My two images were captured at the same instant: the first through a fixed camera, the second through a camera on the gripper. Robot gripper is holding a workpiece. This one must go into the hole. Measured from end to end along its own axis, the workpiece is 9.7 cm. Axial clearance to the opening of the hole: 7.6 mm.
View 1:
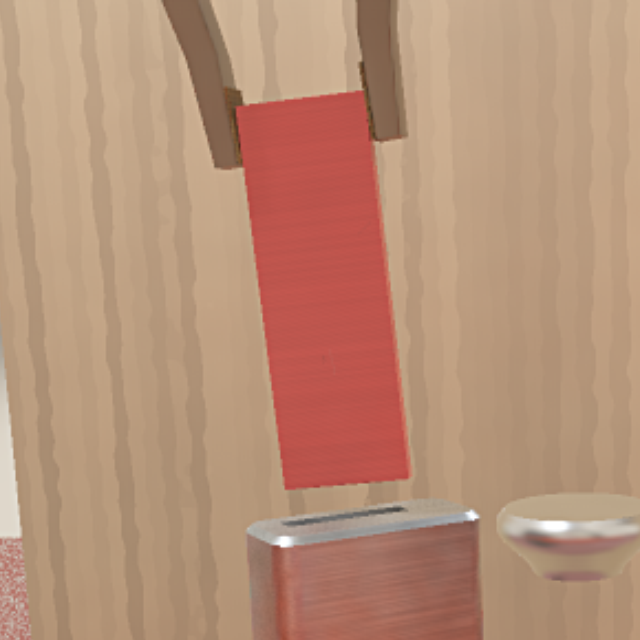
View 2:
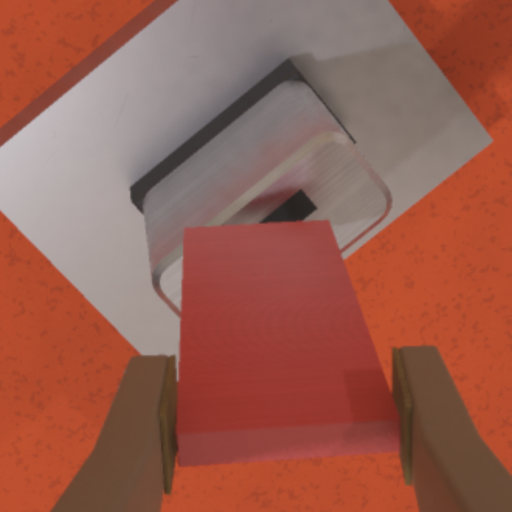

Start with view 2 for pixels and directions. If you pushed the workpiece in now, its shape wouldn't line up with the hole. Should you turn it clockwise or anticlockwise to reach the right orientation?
Turn it anticlockwise.
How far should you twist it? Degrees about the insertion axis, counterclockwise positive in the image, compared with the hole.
+36
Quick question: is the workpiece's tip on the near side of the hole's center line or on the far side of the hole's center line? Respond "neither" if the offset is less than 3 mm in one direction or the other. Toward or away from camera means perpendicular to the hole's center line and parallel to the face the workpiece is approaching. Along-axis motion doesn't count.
near side
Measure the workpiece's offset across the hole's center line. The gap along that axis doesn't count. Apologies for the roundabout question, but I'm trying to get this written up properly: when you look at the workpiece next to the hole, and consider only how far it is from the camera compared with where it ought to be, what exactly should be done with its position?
Move it farther from the camera
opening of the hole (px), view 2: [253, 243]
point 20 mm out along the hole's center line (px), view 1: [341, 439]
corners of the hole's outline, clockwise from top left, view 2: [188, 279], [301, 188], [318, 208], [205, 298]
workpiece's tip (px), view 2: [257, 234]
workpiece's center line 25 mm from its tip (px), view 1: [337, 387]
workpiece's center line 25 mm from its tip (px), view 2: [263, 272]
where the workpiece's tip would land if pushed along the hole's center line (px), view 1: [350, 512]
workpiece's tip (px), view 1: [348, 483]
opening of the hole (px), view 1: [345, 516]
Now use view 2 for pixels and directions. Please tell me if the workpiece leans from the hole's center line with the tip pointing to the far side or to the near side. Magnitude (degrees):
3 degrees to the far side
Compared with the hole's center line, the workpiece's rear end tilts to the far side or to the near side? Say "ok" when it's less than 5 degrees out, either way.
ok
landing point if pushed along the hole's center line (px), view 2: [252, 223]
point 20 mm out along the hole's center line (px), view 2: [264, 276]
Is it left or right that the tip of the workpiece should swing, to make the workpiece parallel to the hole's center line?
left
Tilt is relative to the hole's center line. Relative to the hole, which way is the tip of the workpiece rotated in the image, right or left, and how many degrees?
Right, 4 degrees
